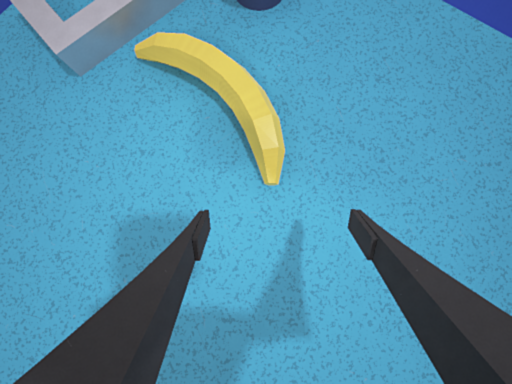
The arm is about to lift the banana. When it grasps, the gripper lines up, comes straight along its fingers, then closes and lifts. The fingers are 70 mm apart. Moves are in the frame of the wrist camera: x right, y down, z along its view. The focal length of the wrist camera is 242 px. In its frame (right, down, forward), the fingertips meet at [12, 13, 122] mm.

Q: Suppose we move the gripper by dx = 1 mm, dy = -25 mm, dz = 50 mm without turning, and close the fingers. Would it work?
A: No

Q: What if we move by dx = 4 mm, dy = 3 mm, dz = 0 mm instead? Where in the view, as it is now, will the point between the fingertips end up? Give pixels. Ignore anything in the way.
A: [287, 224]

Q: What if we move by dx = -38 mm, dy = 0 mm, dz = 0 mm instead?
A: [203, 218]

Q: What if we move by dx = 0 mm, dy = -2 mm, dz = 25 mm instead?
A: [275, 211]

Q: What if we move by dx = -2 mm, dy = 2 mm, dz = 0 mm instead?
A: [275, 221]

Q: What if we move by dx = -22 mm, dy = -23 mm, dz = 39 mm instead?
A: [239, 177]

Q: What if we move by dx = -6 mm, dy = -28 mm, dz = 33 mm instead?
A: [264, 169]
